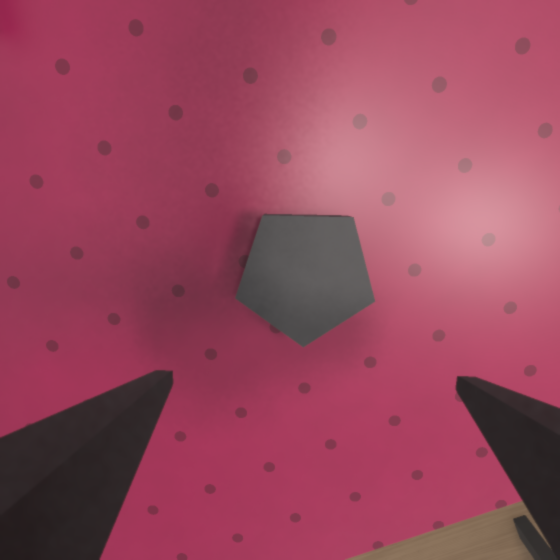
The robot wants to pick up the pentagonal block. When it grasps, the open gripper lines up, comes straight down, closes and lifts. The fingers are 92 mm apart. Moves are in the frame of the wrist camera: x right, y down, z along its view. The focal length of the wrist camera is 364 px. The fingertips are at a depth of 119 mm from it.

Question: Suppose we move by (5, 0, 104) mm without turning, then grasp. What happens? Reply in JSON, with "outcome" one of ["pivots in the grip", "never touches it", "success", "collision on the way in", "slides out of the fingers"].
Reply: {"outcome": "slides out of the fingers"}
